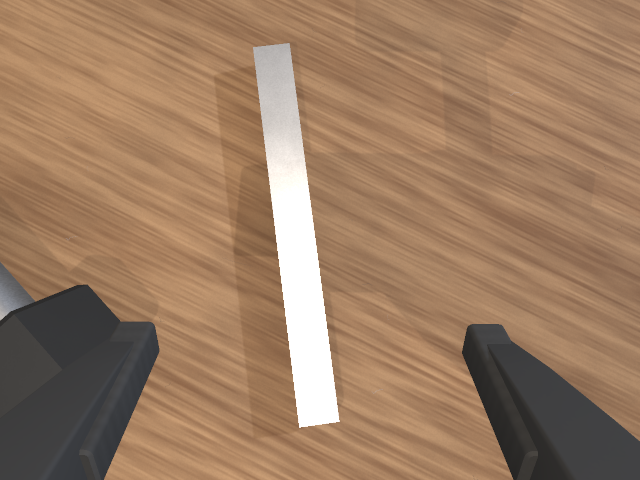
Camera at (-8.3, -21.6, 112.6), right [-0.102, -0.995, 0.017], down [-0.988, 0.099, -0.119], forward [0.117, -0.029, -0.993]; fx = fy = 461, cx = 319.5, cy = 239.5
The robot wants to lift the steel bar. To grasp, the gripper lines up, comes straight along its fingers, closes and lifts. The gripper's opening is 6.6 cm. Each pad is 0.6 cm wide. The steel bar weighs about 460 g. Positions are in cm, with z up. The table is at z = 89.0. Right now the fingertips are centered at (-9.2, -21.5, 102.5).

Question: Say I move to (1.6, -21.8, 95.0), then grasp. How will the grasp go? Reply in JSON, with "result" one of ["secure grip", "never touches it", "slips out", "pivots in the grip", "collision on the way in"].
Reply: {"result": "never touches it"}
